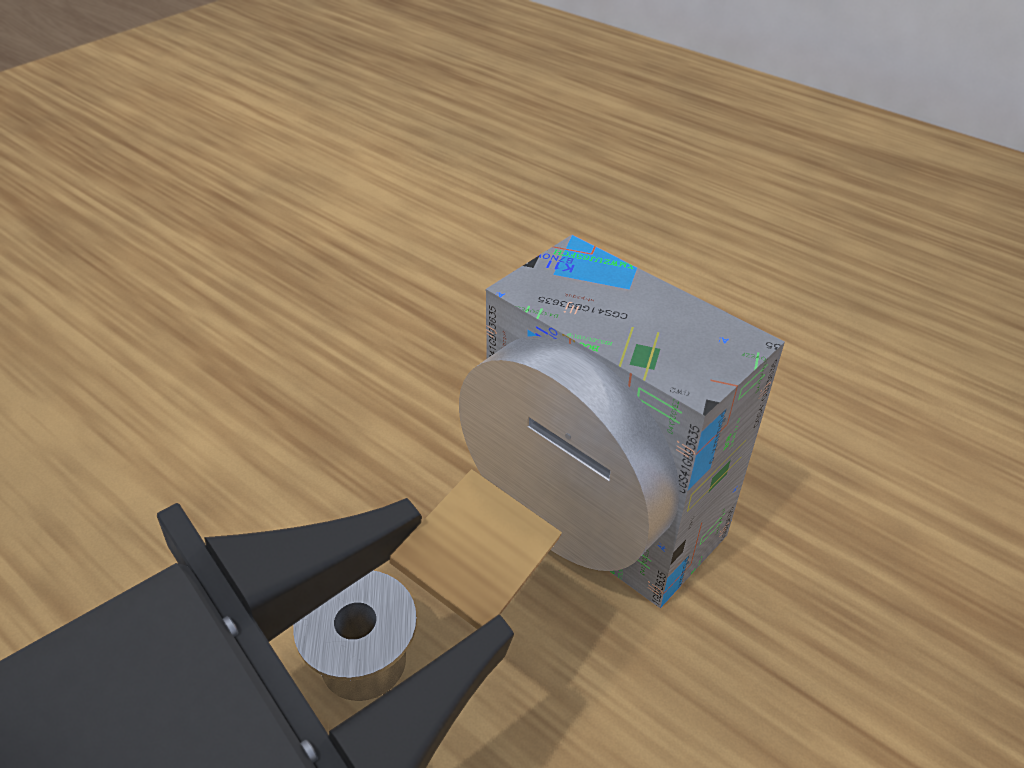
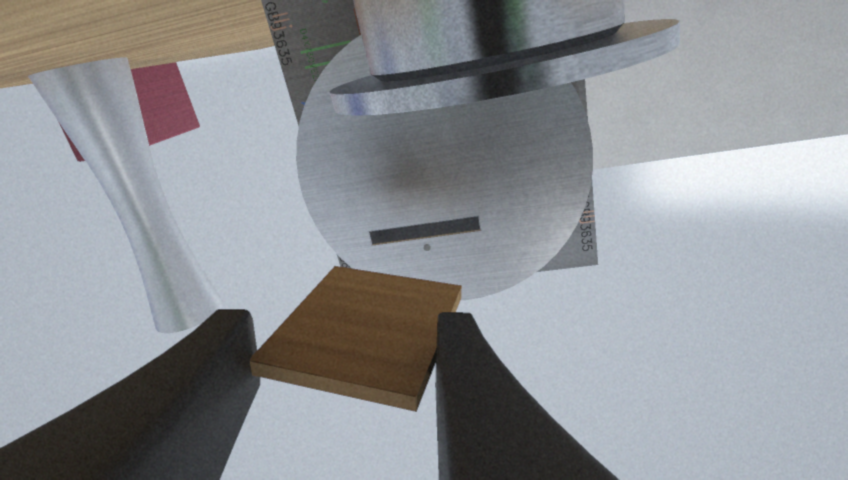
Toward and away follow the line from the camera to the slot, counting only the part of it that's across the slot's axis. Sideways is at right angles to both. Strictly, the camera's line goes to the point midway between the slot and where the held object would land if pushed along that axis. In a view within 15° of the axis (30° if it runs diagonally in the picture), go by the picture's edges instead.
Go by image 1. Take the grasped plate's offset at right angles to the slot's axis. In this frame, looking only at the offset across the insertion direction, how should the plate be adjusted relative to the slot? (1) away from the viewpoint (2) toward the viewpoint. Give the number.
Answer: 1
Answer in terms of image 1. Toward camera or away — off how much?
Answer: 2.3 mm toward the camera.
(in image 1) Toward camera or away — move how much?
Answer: 2.3 mm away from the camera.
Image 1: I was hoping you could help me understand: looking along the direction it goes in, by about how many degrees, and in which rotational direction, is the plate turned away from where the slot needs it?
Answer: 13° clockwise
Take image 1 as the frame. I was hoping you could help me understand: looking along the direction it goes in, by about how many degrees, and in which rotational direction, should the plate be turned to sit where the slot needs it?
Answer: 13° counterclockwise
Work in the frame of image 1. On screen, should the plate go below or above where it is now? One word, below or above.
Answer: above
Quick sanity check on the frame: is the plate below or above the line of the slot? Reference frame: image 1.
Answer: Below
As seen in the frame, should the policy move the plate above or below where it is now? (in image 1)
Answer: Above
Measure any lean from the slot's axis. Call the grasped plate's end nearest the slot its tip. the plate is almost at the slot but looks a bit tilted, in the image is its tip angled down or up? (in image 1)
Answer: its tip is angled up.
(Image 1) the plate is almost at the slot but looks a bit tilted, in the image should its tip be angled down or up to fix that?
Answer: its tip should be angled down.
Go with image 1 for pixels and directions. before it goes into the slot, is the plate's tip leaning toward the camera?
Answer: no
